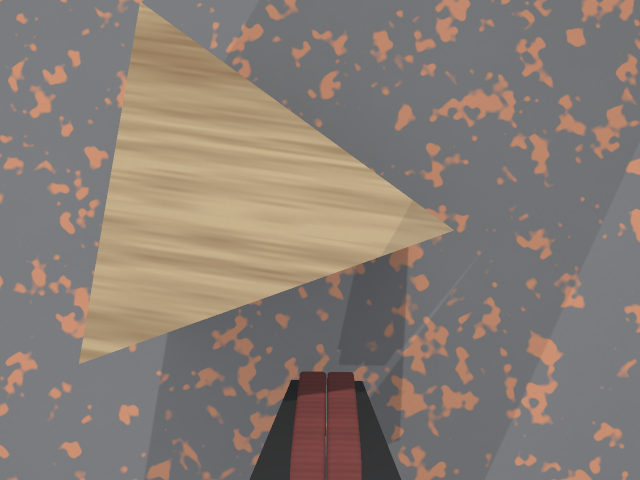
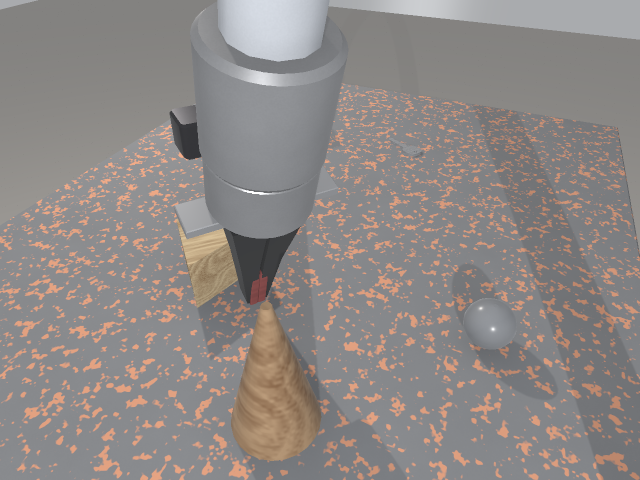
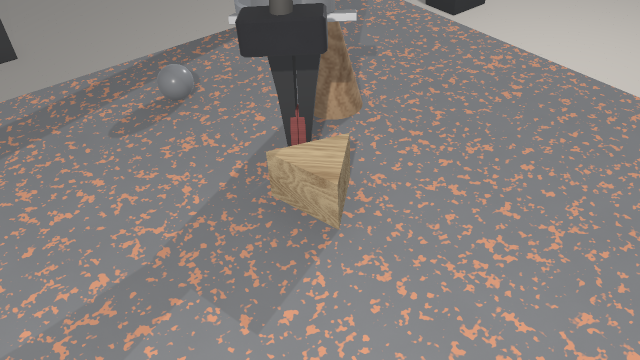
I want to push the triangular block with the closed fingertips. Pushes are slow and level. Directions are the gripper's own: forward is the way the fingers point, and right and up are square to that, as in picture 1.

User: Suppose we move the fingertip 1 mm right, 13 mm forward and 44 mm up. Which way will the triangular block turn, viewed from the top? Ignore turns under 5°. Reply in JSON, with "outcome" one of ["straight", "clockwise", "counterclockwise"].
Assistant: {"outcome": "counterclockwise"}
